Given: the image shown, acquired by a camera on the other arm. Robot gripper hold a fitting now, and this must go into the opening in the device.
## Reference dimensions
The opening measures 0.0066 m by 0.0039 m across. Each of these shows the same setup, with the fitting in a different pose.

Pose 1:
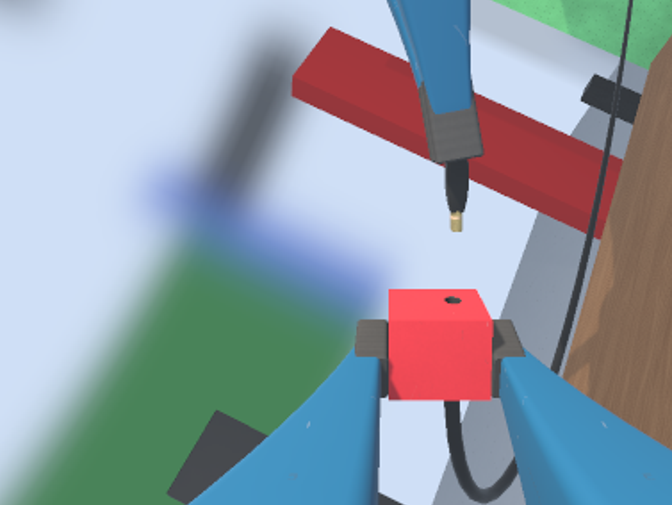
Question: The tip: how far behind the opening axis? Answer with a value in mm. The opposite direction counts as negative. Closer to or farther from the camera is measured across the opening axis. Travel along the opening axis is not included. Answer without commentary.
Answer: +1.7
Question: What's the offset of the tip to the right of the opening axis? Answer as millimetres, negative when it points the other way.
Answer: +0.6
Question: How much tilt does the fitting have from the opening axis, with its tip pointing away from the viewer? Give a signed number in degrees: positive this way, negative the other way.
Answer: 0
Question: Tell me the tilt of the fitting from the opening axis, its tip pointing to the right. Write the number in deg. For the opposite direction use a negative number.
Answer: +1
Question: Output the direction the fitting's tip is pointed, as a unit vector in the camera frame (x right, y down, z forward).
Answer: [0.02, 0.99, 0.16]
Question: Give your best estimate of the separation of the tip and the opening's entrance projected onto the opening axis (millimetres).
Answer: 17.8 mm

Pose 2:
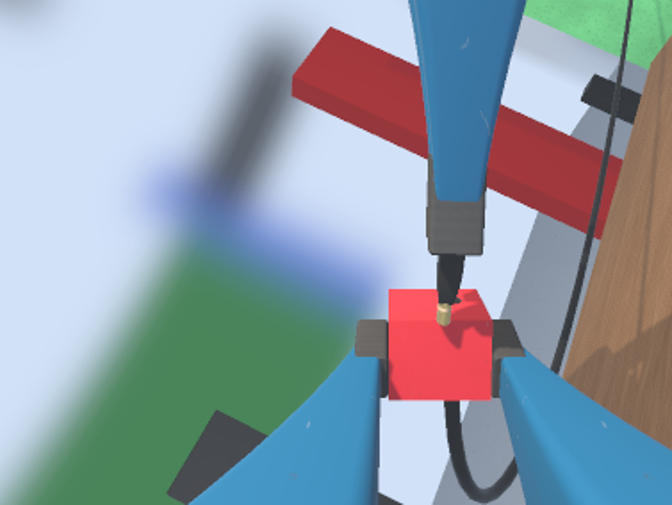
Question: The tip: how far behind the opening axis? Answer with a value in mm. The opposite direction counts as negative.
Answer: -18.5
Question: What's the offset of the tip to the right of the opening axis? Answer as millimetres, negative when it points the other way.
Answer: -2.3
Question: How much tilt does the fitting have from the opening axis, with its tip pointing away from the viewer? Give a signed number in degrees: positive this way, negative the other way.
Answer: 0
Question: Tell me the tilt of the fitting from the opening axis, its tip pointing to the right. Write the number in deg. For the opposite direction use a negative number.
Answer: -6
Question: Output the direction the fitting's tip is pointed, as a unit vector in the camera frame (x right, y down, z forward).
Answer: [-0.11, 0.98, 0.17]
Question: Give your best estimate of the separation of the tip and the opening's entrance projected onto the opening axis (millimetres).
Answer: 0.3 mm

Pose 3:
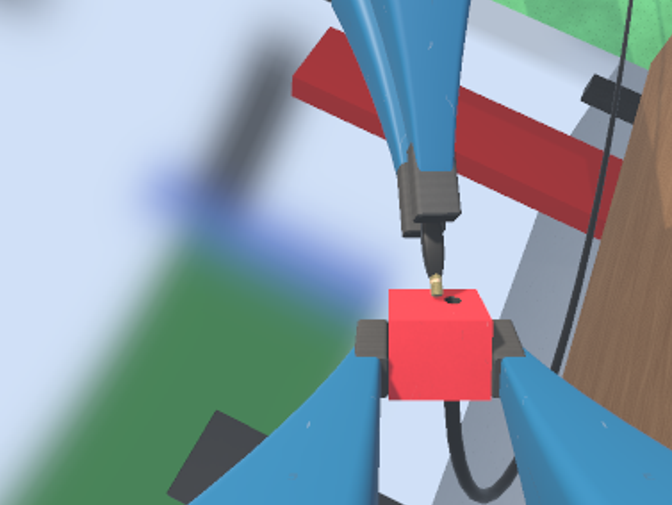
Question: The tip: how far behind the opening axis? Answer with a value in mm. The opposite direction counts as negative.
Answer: -0.5
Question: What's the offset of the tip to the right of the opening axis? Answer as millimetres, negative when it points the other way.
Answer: -4.0
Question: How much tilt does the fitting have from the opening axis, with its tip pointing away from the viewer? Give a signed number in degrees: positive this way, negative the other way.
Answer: -23
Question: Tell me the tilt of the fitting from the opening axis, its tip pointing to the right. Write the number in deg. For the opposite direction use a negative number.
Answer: +6
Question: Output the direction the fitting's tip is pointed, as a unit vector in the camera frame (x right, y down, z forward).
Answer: [0.08, 0.97, -0.24]
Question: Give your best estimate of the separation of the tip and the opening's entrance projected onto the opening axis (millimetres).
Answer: 1.2 mm

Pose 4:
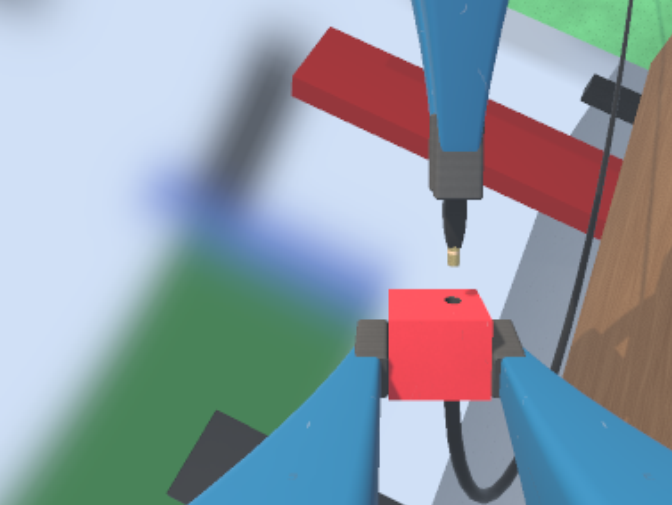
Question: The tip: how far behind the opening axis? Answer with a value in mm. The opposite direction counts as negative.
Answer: 0.0
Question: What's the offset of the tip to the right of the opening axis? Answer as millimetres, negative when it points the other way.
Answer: 0.0
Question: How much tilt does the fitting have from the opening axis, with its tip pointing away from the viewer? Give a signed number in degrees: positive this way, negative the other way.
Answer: 0
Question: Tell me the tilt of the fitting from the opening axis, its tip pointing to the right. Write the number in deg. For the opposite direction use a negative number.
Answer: 0
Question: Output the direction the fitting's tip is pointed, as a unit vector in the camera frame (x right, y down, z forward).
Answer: [0.00, 0.99, 0.16]
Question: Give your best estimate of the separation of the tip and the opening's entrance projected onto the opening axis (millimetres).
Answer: 9.3 mm

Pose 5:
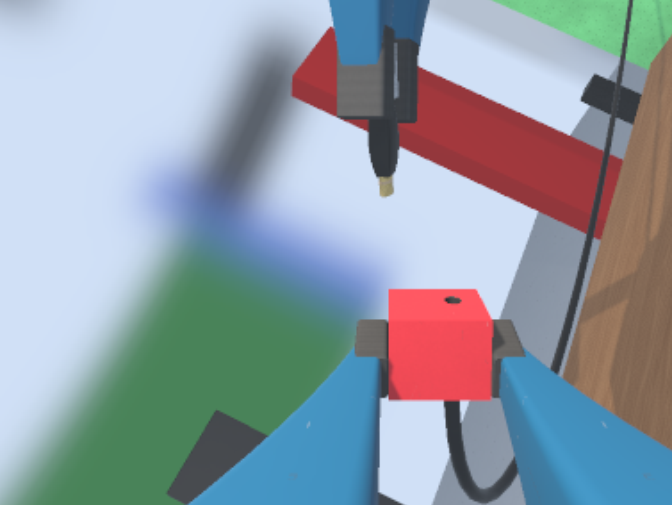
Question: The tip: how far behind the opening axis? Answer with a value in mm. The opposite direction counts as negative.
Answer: -2.1
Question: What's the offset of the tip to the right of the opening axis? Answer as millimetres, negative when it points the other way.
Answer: -16.8
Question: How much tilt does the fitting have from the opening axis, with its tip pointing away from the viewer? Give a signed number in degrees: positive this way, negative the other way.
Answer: +10
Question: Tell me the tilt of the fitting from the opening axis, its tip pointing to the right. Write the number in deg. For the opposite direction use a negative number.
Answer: +2
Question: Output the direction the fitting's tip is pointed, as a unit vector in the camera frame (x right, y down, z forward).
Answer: [0.05, 0.95, 0.32]
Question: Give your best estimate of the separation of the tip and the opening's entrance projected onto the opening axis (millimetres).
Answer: 27.4 mm

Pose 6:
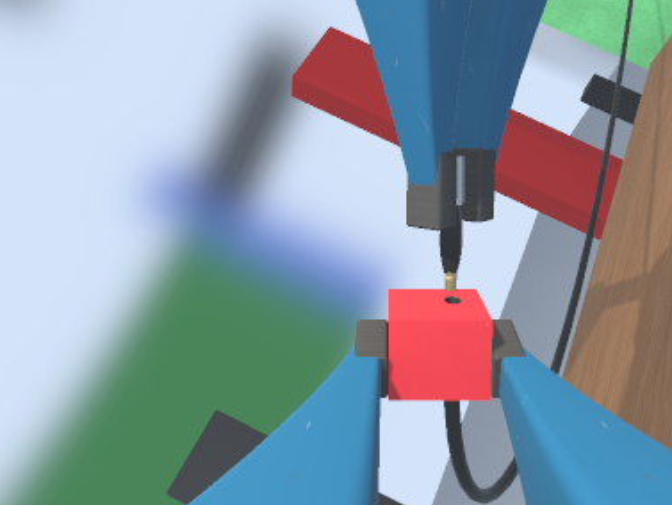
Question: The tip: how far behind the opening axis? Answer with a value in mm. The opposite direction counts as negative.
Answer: +10.1
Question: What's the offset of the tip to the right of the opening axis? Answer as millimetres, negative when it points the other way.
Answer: -0.6
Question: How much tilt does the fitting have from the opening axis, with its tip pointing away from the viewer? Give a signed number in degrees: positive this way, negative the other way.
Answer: -2
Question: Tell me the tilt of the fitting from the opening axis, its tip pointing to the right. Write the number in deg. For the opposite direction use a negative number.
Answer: 0
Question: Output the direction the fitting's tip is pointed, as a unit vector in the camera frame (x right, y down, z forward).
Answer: [0.00, 0.99, 0.12]
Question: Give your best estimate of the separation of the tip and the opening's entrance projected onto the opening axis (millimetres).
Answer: 0.2 mm

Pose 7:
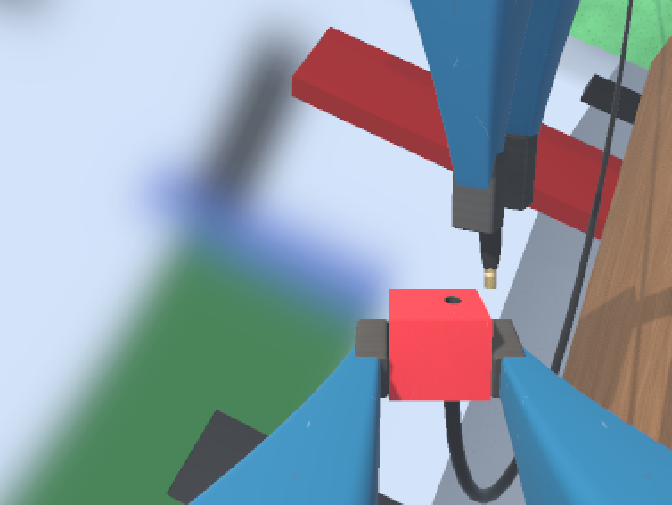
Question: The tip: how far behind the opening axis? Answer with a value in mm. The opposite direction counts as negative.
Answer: +1.5
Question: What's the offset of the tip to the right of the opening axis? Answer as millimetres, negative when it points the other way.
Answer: +9.4
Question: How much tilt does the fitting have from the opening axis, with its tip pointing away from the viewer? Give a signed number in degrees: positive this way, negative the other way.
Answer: -12
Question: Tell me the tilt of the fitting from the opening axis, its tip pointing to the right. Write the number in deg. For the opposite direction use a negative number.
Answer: +1
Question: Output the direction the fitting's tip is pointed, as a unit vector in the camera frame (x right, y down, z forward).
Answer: [-0.01, 1.00, -0.05]
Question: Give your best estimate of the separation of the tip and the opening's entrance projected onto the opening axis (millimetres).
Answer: 3.1 mm

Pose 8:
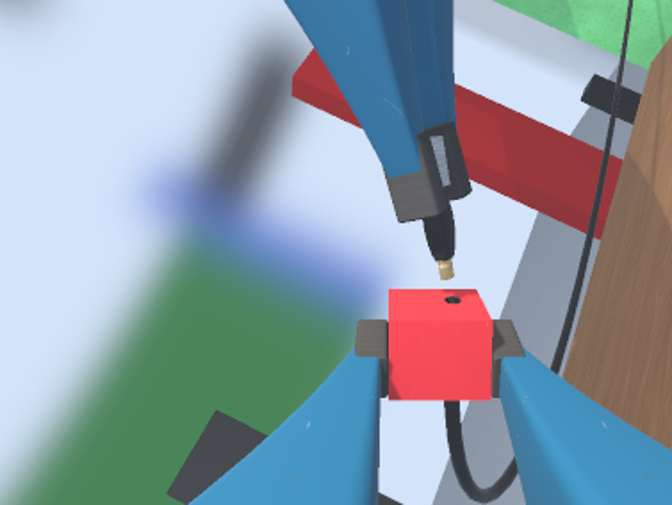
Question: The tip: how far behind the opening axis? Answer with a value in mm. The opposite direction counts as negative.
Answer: -0.7
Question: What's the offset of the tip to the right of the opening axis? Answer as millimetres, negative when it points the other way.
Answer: -1.4
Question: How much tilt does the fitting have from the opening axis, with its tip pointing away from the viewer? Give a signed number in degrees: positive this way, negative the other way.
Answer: -4
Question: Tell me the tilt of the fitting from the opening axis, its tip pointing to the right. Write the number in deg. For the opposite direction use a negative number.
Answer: +10
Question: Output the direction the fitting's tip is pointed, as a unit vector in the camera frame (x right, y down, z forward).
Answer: [0.16, 0.98, 0.08]
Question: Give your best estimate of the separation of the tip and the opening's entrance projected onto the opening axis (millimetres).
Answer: 5.9 mm
